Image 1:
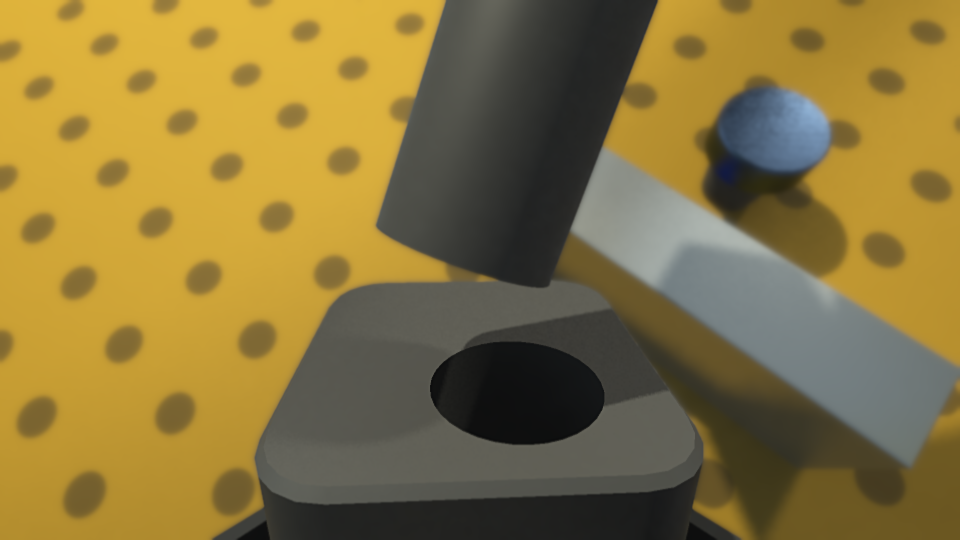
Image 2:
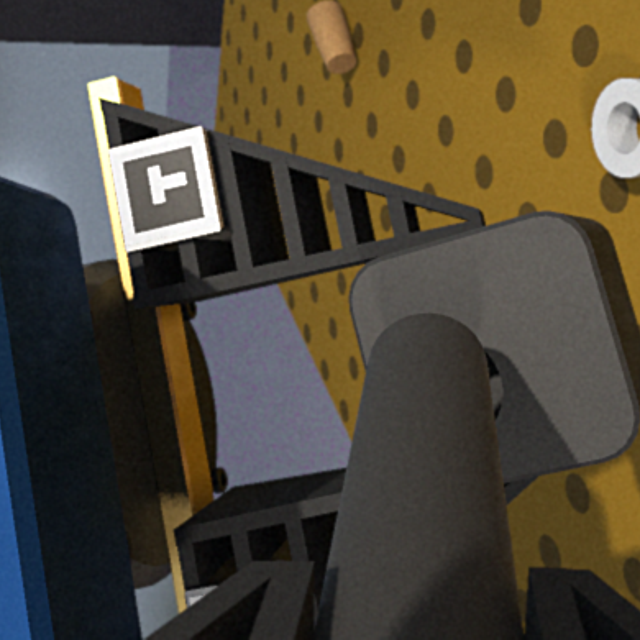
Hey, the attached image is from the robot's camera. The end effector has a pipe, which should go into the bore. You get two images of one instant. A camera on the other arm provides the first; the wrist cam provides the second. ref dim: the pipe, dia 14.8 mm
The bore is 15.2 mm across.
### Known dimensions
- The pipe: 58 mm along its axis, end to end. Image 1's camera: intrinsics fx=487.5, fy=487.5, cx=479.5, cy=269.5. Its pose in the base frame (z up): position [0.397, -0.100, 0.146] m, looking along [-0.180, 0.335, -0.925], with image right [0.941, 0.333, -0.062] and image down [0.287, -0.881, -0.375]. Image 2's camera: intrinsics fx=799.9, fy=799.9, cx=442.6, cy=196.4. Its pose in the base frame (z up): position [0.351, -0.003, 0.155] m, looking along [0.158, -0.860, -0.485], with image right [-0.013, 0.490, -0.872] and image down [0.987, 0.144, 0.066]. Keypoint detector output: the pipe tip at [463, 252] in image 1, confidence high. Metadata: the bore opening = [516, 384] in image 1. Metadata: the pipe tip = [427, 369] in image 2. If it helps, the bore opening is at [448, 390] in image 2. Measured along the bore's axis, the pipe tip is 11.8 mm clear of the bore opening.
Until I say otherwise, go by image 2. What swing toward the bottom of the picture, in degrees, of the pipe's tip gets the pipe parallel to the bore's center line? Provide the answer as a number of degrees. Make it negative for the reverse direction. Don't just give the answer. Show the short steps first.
Tip at [427, 369]
30 mm back along its center line: [422, 520]
If it were straight, that would be at [333, 426]
The difference has a component of 94.9 px toward the bottom of the picture
At about 11.58 px/mm, that's 94.9 / 11.58 = 8.2 mm
Its tail end leans asin(8.2 / 30) = 16° that way, so its tip points toward the top of the picture
=> +16
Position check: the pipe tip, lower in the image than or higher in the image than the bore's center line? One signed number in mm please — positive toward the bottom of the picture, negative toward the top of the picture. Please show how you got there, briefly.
Tip at [427, 369], bore at [448, 390]
Gap along the axis ≈ 11.8 mm
Pushed straight in, it lands at [451, 354]
Its miss has a component of 35.3 px toward the top of the picture
Scale that way ≈ 7.31 px/mm
Offset = 35.3 / 7.31 = 4.8 mm
=> -4.8
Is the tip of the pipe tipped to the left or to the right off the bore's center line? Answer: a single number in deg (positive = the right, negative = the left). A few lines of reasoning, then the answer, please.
Tip at [427, 369]
30 mm back along its center line: [422, 520]
If it were straight, that would be at [333, 426]
The difference has a component of 81.8 px to the right
At about 10.84 px/mm, that's 81.8 / 10.84 = 7.5 mm
Its tail end leans asin(7.5 / 30) = 14° that way, so its tip points to the left
=> -14
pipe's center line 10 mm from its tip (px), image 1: [505, 133]
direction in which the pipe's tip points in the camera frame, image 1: [-0.33, 0.93, 0.17]
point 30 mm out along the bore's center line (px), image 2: [375, 446]
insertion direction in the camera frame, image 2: [0.26, 0.04, 0.97]
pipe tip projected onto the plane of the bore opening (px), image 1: [464, 375]
